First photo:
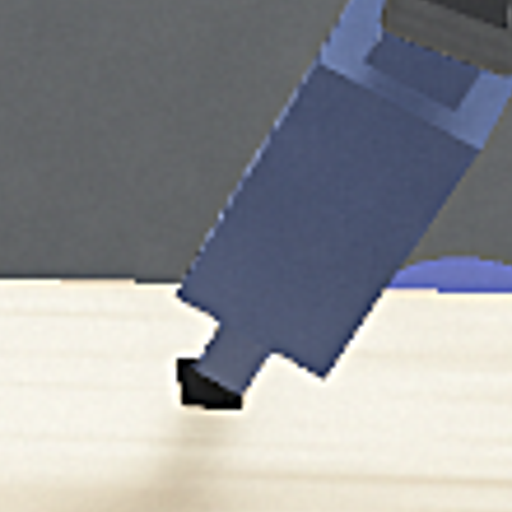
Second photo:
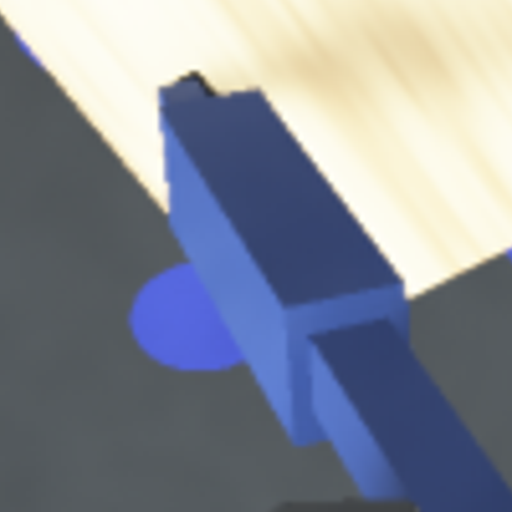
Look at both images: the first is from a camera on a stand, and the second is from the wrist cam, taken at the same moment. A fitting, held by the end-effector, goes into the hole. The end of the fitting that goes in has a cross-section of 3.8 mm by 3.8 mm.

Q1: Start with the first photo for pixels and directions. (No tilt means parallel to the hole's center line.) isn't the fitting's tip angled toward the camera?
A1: no
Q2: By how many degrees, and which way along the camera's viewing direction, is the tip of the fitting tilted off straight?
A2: 15° away from the camera
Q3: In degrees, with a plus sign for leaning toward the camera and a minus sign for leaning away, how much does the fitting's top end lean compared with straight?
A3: +15°
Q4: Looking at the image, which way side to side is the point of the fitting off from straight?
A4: Left
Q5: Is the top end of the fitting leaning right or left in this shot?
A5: Right.
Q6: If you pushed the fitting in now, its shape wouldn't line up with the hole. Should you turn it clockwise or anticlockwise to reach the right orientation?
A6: Turn it anticlockwise.
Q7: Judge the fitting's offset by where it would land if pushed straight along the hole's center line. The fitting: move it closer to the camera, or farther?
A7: Closer
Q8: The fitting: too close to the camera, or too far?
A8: Too far
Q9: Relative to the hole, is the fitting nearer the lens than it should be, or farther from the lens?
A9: Farther
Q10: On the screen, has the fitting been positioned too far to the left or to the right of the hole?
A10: It has been positioned too far to the right.
